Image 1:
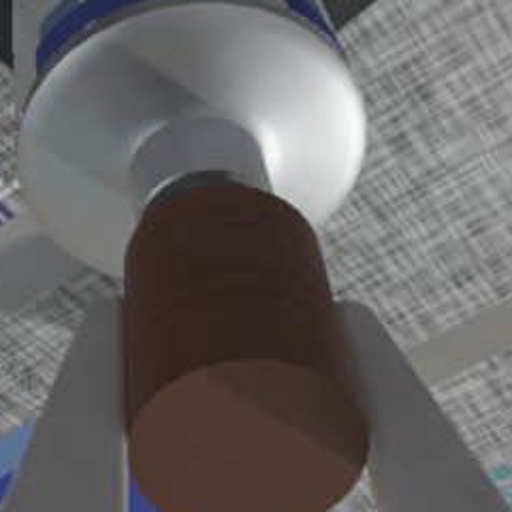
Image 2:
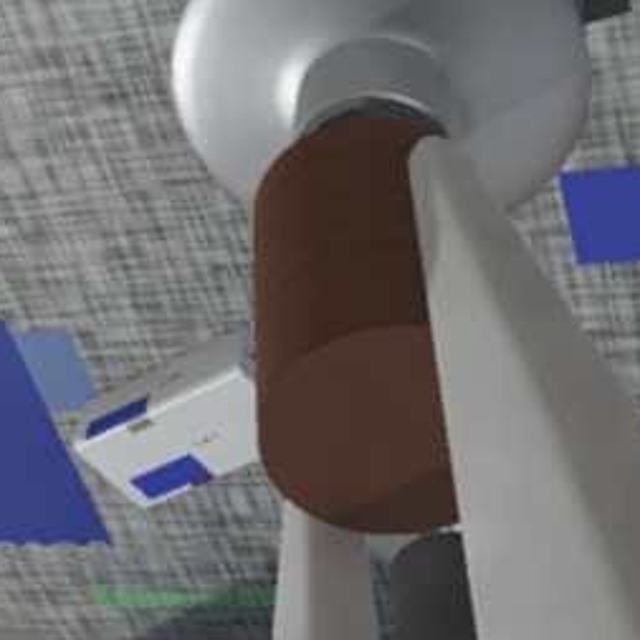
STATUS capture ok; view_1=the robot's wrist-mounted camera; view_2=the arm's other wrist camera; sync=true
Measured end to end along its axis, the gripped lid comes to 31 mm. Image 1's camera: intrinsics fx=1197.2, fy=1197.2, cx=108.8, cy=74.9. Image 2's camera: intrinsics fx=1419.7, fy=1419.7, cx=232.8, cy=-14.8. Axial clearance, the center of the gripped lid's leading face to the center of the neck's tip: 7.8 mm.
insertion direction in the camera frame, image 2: [0.12, -0.51, 0.85]
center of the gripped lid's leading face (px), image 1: (222, 265)
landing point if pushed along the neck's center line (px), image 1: (212, 223)
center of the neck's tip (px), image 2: (373, 163)
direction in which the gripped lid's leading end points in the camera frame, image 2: [0.00, -0.47, 0.88]
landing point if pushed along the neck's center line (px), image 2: (371, 167)
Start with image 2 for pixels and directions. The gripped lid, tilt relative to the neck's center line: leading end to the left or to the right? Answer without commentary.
left
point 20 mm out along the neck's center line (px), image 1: (233, 338)
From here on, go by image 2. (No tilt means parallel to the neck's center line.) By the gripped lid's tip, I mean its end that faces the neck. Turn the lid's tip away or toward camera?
toward
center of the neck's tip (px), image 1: (208, 224)
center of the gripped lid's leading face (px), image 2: (369, 213)
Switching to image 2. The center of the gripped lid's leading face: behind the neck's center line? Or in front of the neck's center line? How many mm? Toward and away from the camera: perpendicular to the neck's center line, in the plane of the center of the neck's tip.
0.5 mm behind
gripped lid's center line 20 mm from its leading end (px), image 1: (237, 378)
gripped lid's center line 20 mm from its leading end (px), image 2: (387, 347)
